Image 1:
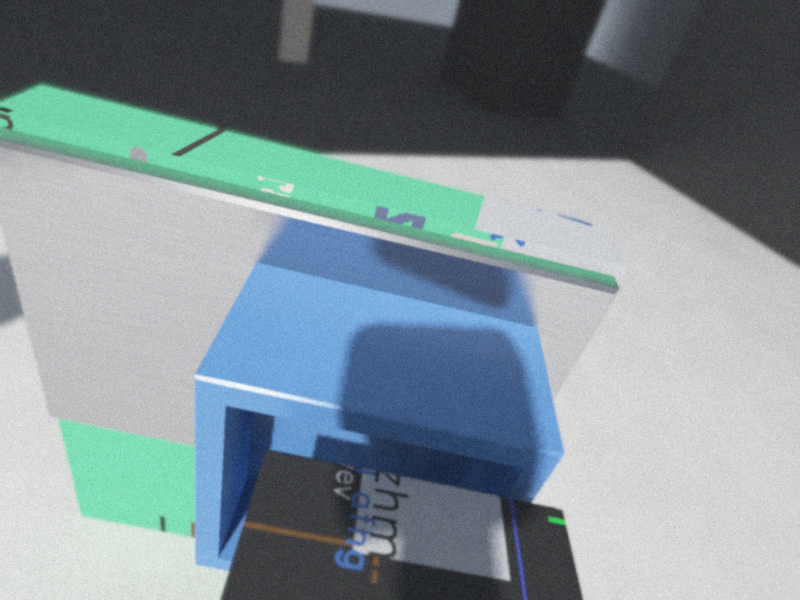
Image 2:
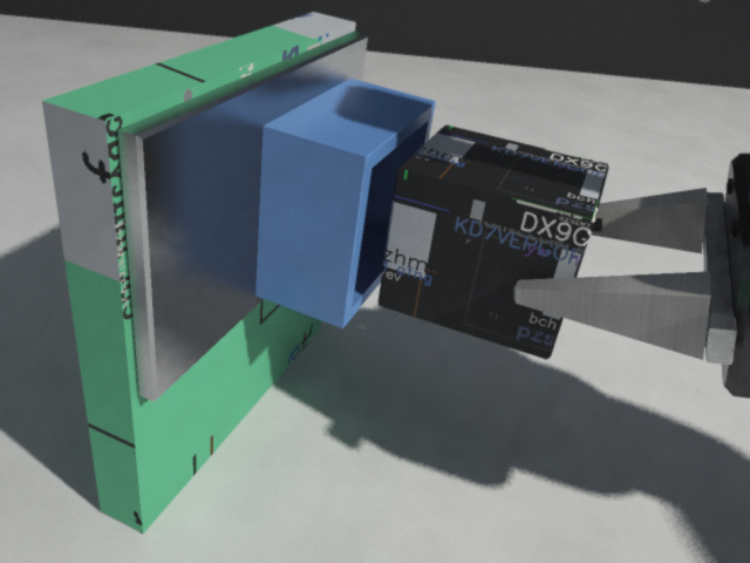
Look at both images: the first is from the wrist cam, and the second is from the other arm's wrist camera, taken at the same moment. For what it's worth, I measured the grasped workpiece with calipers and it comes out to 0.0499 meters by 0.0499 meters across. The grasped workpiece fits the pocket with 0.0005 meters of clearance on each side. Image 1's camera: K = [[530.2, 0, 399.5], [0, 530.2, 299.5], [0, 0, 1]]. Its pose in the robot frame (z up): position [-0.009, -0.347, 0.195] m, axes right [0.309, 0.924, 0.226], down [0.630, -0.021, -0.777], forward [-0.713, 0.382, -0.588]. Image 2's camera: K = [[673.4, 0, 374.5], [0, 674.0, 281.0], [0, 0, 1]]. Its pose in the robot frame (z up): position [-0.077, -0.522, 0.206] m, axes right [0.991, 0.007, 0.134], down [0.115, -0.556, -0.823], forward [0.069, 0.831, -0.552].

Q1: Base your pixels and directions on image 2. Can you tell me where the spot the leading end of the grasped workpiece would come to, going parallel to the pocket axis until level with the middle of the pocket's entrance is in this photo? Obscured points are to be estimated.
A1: (398,207)
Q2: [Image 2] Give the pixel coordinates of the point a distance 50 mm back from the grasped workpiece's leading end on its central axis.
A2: (552,251)
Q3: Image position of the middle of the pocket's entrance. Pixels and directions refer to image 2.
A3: (391,211)
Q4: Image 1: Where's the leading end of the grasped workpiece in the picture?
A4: (383,554)
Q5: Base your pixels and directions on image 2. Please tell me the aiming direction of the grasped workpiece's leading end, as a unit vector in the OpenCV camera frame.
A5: [-0.92, -0.29, 0.26]
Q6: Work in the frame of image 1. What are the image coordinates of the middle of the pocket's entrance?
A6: (351,519)
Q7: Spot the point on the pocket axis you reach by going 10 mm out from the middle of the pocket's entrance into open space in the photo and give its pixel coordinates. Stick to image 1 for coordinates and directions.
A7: (343,570)
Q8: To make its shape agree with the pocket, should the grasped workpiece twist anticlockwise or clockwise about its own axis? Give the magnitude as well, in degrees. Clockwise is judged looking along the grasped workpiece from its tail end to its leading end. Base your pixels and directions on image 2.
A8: Anticlockwise, 2 deg
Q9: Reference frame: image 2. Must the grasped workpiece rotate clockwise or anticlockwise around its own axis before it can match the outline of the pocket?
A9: Anticlockwise
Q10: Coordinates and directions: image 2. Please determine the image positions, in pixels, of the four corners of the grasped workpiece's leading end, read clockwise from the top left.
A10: (397,169), (442,127), (421,243), (377,301)
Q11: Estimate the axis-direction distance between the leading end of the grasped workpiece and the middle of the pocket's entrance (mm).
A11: 5 mm
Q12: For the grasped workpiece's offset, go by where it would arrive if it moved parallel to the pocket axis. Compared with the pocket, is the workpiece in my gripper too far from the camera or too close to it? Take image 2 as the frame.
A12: It's too far from the camera.
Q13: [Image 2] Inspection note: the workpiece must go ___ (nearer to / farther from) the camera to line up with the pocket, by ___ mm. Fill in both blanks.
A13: Nearer to, 7 mm
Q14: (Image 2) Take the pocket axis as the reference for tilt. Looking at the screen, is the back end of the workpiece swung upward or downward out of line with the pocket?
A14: upward
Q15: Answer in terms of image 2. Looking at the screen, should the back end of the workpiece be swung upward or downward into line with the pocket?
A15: downward
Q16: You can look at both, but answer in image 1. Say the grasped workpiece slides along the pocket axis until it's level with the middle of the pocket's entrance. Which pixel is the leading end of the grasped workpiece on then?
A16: (385,530)
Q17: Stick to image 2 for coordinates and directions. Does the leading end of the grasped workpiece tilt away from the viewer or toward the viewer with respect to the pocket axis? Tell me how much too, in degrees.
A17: 0 deg
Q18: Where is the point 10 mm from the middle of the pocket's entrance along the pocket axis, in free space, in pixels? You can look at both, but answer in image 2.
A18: (418,220)
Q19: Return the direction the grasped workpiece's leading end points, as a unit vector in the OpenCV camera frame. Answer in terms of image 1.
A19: [0.04, -0.57, 0.82]
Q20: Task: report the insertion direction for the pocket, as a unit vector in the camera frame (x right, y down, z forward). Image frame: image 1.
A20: [0.07, -0.59, 0.81]
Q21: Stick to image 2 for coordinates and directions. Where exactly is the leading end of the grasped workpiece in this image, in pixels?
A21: (411,211)
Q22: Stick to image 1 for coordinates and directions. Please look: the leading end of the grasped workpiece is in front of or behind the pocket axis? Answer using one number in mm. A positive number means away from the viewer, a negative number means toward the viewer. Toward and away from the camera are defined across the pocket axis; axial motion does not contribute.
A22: 3
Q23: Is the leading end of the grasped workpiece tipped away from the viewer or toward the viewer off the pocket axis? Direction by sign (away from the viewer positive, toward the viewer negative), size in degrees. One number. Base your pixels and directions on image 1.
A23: 1
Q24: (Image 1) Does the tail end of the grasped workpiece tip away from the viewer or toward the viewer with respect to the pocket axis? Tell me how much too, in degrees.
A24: Toward, 1 deg
